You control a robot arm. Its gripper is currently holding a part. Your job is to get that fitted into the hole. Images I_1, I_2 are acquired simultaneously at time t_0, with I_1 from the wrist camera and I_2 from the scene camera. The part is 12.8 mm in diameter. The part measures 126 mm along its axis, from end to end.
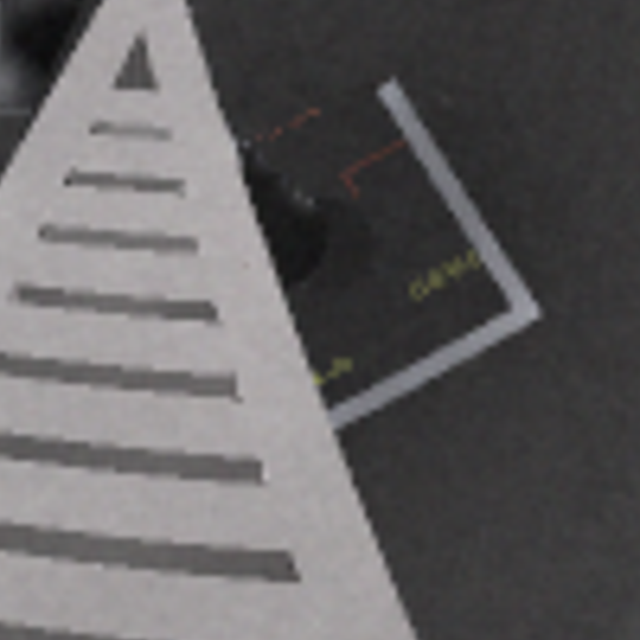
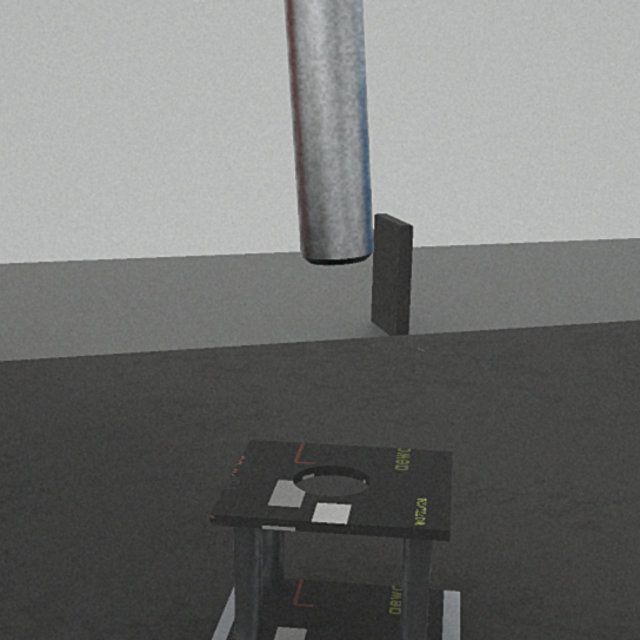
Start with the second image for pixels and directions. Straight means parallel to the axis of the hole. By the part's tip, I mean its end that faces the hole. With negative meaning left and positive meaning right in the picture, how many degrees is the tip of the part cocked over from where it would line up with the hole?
4°
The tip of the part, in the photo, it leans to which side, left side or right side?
right
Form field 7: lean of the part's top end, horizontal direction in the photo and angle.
Left, 4°
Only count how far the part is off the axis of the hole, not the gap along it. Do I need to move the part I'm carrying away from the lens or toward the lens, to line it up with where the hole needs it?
I need to move it away from the lens.
